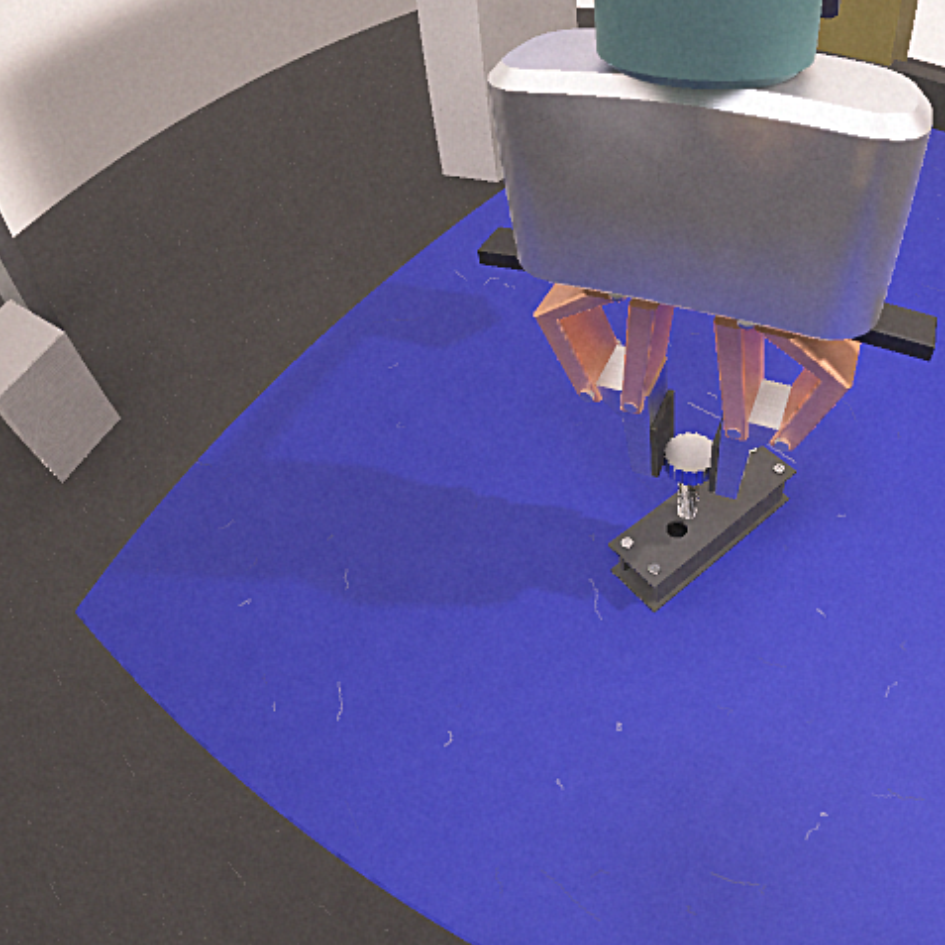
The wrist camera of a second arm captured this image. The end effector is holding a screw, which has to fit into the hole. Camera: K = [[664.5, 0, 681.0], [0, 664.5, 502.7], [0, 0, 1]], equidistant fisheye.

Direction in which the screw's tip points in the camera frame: [-0.03, 0.61, 0.79]
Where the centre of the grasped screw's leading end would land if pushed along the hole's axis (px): [686, 521]
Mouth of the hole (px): [676, 529]
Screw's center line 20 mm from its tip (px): [689, 479]
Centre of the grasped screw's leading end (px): [687, 511]
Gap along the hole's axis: 6.5 mm
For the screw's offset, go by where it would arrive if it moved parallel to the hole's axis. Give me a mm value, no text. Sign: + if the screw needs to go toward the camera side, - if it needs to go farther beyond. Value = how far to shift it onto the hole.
4.2
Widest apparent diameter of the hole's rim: 21 px
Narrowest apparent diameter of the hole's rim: 17 px
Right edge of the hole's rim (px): [687, 529]
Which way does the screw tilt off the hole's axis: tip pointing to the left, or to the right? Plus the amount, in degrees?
0.1 degrees right
